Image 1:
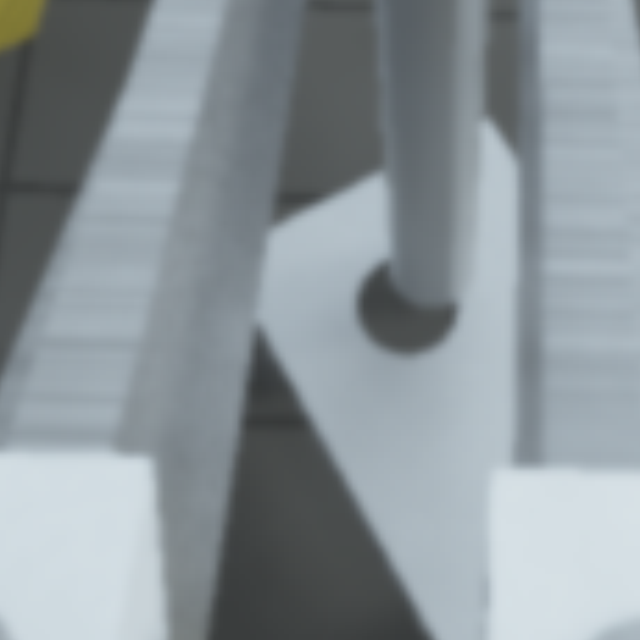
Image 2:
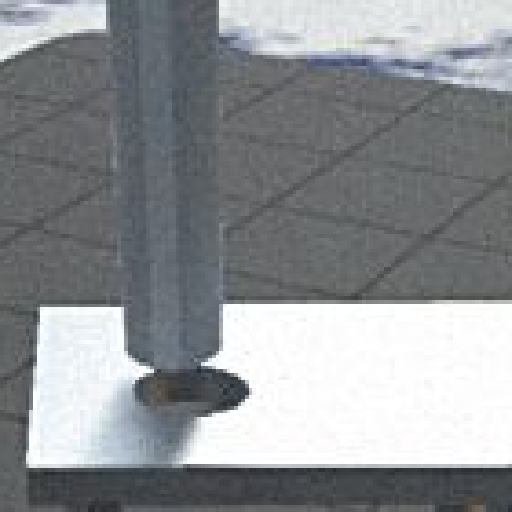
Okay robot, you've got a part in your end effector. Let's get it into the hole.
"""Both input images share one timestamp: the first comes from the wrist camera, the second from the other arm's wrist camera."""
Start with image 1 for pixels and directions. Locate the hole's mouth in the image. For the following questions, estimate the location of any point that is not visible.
(407, 304)
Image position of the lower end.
(433, 265)
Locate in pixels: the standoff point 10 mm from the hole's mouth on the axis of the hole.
(415, 268)
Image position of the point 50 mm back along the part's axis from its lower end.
(431, 38)
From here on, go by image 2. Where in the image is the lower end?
(174, 345)
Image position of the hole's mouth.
(192, 390)
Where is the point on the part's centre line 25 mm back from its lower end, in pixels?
(164, 76)
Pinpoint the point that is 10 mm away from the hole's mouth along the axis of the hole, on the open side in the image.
(194, 285)
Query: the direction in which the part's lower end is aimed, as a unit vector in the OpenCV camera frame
[0.07, 0.77, 0.64]
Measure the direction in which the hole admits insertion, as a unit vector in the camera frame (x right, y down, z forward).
[0.02, 0.82, 0.57]
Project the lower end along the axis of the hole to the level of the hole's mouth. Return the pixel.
(173, 371)
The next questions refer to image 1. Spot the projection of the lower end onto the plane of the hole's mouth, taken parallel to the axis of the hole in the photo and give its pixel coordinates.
(430, 275)
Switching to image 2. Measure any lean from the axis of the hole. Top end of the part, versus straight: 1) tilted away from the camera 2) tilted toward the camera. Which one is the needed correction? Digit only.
1
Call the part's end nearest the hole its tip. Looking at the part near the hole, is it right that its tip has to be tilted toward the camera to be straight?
Yes
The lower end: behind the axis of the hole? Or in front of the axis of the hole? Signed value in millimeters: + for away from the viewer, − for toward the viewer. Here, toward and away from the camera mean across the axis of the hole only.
3.7
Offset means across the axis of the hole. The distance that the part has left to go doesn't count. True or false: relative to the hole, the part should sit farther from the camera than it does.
False
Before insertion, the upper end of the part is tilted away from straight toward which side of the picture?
Left
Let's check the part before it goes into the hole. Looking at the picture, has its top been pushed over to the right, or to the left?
Left
